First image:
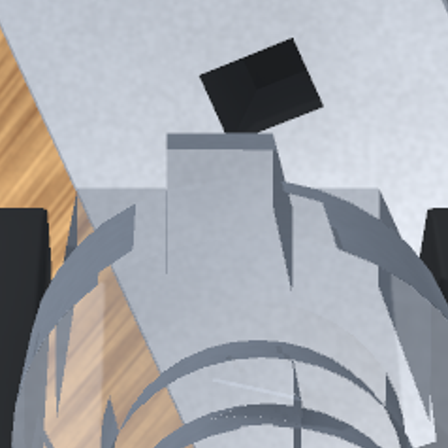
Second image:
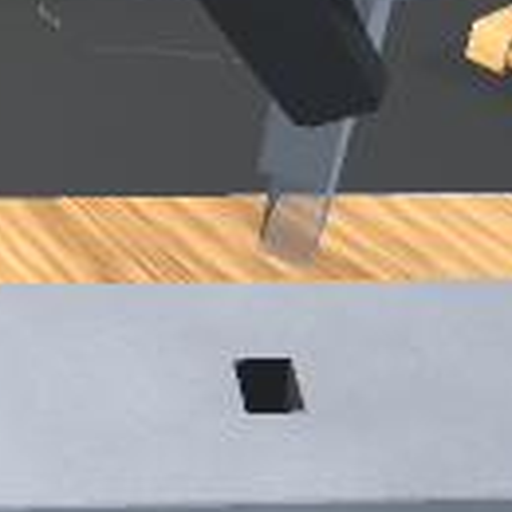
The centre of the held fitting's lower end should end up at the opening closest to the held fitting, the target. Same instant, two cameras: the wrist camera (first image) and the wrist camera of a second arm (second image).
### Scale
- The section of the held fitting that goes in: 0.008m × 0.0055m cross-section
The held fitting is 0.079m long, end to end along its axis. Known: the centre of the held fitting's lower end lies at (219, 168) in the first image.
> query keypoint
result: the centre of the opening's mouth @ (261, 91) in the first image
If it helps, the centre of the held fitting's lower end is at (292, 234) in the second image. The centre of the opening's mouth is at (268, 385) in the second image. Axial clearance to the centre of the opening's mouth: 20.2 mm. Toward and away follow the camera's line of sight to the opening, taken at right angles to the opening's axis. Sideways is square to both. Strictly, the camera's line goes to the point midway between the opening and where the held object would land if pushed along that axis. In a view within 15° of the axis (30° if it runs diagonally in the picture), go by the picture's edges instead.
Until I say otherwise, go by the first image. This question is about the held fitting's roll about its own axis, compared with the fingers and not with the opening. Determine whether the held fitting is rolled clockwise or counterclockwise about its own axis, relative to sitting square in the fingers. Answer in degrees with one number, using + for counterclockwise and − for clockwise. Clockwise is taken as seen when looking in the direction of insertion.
0
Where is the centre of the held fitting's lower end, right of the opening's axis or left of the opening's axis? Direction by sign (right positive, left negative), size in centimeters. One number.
-0.02
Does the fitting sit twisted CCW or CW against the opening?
It sits twisted 25° CW.
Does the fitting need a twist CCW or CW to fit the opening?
It needs a 25° twist CCW.
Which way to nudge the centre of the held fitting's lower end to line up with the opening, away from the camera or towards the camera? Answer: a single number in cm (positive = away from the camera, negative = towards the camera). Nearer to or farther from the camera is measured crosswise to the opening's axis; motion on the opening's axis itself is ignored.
-0.03
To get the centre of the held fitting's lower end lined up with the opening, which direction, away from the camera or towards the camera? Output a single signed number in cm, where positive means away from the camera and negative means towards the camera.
-0.03
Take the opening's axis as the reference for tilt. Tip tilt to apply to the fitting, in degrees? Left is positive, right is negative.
-8°
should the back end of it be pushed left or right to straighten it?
left
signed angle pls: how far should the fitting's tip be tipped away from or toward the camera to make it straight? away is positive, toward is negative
-8°
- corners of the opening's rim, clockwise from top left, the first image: (198, 75), (292, 37), (324, 106), (229, 143)
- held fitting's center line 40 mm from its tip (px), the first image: (244, 375)
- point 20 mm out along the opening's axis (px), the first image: (224, 166)
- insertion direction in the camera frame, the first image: [0.19, -0.14, 0.97]
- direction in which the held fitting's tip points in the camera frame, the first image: [0.00, -0.08, 1.00]
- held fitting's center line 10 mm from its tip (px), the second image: (308, 164)
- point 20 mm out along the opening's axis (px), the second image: (293, 237)
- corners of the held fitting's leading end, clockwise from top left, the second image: (277, 201), (328, 215), (309, 268), (256, 253)
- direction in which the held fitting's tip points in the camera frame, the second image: [0.00, 0.64, 0.77]
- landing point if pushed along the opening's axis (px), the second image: (268, 383)
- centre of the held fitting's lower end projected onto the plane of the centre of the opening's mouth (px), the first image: (257, 92)
